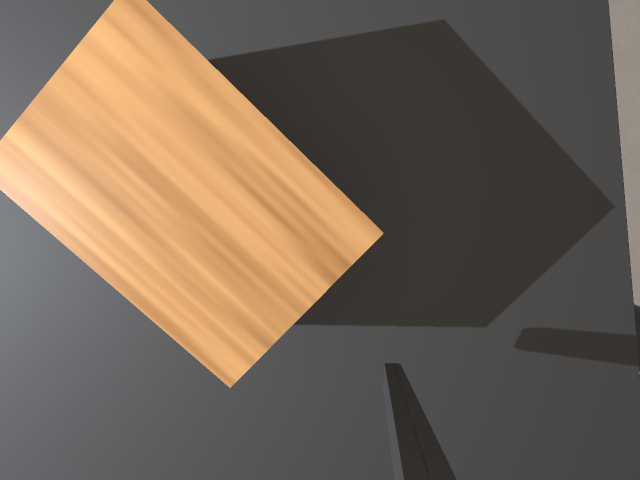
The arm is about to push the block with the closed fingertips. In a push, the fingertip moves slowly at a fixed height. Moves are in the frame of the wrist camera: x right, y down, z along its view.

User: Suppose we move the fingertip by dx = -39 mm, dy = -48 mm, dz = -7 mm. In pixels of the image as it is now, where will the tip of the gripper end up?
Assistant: (270, 224)

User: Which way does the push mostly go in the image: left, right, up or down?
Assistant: up

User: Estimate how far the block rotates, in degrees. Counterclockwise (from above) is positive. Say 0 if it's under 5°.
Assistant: 10
